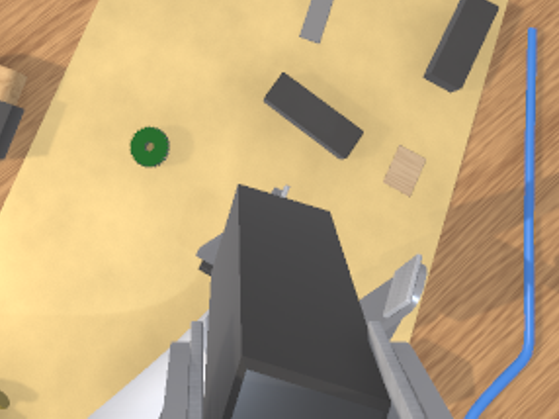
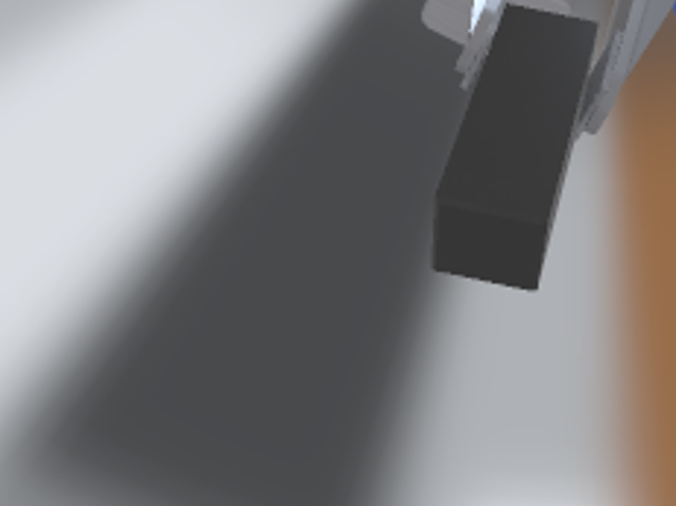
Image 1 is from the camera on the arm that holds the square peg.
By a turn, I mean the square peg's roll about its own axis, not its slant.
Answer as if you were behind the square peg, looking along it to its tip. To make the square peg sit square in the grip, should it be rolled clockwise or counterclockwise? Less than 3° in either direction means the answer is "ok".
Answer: counterclockwise
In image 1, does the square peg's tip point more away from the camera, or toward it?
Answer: away
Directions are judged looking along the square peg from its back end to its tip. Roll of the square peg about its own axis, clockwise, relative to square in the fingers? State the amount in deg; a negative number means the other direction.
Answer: 16
